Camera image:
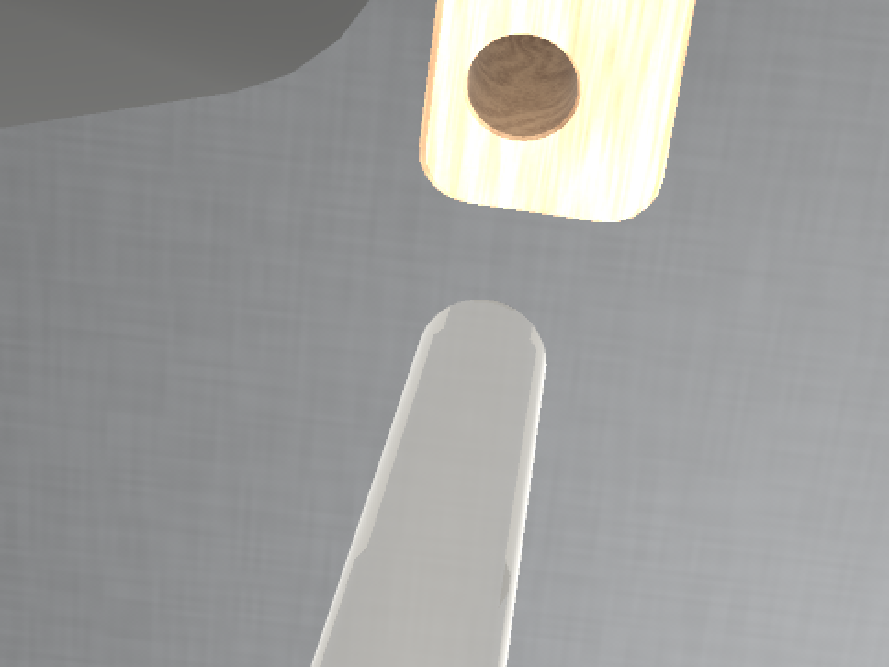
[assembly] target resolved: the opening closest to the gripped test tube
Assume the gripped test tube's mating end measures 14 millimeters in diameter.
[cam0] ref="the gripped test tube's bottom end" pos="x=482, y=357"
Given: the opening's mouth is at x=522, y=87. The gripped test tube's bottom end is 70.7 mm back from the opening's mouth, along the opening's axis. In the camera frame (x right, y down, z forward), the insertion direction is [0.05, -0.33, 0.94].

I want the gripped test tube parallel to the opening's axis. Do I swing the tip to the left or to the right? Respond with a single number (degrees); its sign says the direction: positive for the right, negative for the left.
-2
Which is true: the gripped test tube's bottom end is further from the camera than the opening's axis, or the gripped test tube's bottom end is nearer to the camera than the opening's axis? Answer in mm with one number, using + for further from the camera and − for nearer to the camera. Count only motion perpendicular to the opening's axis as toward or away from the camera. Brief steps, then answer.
Tip at x=482, y=357, opening at x=522, y=87
Gap along the axis ≈ 70.7 mm
Pushed straight in, it lands at x=517, y=93
Its miss has a component of 6.4 px further from the camera
Scale that way ≈ 6.16 px/mm
Offset = 6.4 / 6.16 = 1.0 mm
So: 1.0
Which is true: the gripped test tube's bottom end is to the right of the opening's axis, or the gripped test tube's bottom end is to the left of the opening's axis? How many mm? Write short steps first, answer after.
Tip at x=482, y=357, opening at x=522, y=87
Gap along the axis ≈ 70.7 mm
Pushed straight in, it lands at x=517, y=93
Its miss has a component of 3.7 px to the left
Scale that way ≈ 6.72 px/mm
Offset = 3.7 / 6.72 = 0.6 mm
So: left, 0.6 mm
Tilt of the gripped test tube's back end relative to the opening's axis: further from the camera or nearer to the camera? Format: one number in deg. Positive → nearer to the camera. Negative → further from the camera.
10
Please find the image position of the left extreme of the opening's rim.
x=466, y=79
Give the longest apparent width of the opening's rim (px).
112 px
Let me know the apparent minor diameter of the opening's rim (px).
102 px
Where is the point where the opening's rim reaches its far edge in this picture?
x=515, y=137
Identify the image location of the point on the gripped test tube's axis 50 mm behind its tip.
x=424, y=607
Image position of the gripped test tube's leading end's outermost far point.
x=474, y=411
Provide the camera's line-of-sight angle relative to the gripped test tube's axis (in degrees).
23°
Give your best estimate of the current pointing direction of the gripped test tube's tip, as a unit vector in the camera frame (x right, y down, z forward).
[0.07, -0.16, 0.99]
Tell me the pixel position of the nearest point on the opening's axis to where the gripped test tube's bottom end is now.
x=488, y=349
